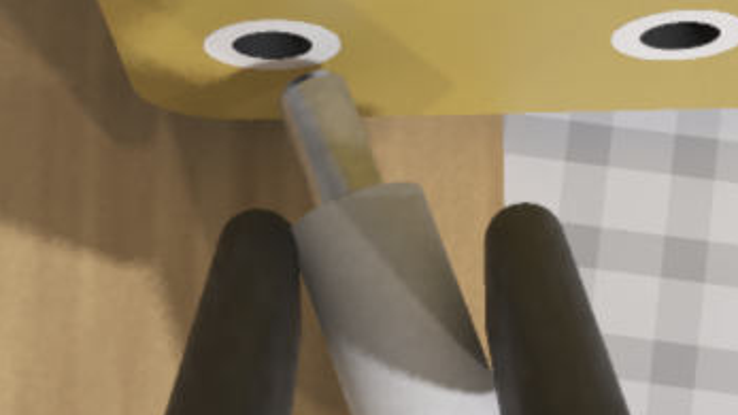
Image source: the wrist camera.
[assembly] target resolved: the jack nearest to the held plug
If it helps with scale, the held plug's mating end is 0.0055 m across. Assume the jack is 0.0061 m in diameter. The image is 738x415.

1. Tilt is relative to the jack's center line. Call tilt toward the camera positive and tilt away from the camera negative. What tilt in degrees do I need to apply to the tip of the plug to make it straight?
+2°
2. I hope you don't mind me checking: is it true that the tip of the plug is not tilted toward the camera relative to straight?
Yes
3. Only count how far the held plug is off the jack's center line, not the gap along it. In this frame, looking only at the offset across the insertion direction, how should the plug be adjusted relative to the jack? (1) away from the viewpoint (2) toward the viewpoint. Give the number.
2
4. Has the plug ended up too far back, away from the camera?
Yes
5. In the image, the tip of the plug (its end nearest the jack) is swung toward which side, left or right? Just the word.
left
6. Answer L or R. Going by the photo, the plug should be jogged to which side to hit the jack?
L
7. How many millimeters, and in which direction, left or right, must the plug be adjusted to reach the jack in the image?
2.7 mm, left
